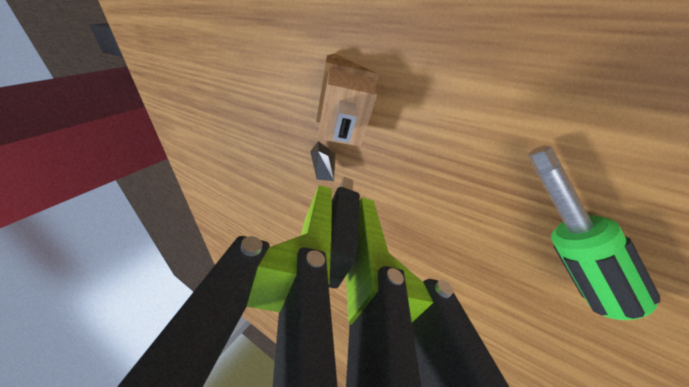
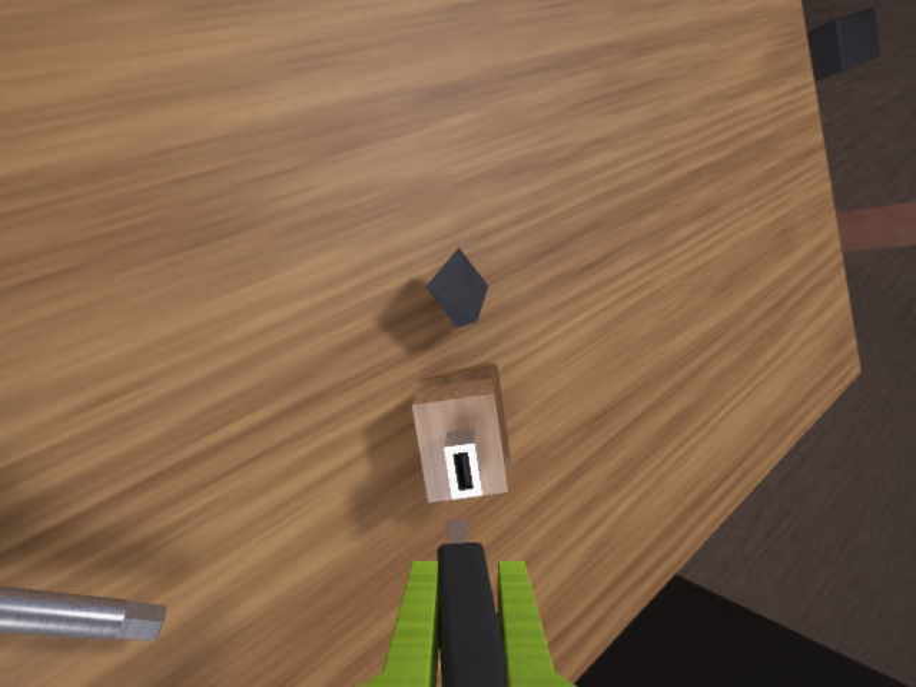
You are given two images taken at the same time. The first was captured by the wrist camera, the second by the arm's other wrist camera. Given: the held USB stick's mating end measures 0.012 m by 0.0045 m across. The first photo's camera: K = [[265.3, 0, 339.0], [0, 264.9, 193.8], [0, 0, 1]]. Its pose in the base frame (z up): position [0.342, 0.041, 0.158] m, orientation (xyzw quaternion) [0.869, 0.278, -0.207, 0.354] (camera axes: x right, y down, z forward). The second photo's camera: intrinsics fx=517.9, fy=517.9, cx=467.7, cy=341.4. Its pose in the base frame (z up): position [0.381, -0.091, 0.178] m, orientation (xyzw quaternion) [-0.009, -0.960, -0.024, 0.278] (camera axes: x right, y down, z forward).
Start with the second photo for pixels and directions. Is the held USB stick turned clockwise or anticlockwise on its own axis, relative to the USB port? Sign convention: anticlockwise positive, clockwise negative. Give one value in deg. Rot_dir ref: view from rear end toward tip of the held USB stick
-8
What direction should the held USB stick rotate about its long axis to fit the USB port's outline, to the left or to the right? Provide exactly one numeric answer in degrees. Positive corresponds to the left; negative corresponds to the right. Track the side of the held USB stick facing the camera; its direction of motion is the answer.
+8
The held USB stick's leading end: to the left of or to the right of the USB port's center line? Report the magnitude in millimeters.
0.6 mm left
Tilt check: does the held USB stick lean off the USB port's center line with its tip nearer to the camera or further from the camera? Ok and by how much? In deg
7 degrees nearer
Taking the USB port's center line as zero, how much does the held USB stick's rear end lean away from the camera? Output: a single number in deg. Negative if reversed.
+7
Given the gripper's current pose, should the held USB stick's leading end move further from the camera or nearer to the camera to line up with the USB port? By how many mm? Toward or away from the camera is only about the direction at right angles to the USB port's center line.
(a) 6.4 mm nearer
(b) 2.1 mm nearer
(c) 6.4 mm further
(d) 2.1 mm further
d
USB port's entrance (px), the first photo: (344, 128)
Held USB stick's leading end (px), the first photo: (343, 188)
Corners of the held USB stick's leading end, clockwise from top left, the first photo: (343, 175), (353, 179), (343, 200), (334, 197)
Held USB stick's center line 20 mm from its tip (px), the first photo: (339, 219)
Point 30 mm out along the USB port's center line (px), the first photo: (344, 162)
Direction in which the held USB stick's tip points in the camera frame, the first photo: [0.08, -0.58, 0.81]
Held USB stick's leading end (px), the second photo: (455, 541)
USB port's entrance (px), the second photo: (463, 471)
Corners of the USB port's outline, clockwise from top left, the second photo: (452, 453), (468, 451), (474, 489), (458, 491)
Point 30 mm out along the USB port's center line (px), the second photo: (459, 517)
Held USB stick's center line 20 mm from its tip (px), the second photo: (463, 609)
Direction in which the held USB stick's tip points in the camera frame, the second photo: [-0.10, -0.27, 0.96]
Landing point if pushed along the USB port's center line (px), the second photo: (461, 464)
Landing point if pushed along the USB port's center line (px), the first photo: (343, 132)
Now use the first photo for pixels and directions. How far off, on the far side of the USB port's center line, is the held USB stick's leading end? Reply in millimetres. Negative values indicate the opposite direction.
+2.1
